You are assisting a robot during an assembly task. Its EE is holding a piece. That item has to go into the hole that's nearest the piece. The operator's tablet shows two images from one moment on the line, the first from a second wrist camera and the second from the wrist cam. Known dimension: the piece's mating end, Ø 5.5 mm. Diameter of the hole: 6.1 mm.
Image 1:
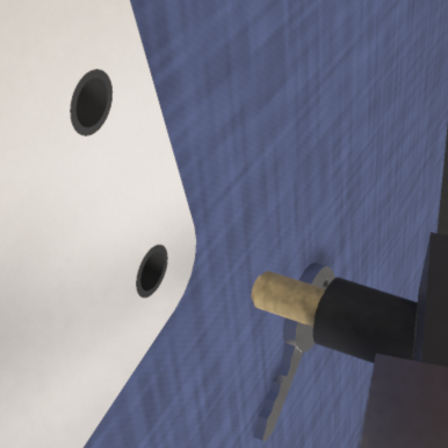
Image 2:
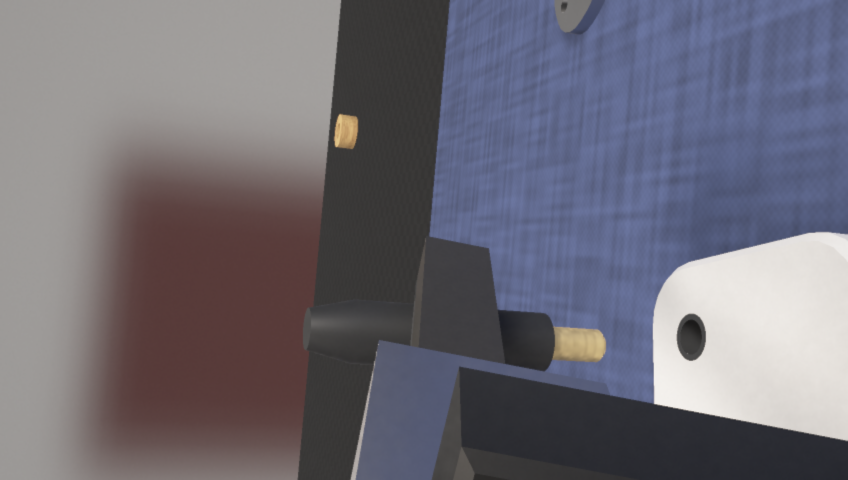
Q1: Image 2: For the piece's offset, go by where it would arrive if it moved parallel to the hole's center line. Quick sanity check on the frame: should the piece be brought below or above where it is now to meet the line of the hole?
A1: Above
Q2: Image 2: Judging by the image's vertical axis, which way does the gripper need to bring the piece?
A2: Up
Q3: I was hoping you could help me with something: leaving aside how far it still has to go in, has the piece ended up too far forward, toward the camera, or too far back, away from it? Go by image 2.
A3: back
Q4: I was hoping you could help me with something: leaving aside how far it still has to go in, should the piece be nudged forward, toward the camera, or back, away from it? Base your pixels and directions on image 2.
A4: forward
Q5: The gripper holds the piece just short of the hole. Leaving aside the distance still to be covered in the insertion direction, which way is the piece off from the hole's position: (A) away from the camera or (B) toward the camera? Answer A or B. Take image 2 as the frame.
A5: A
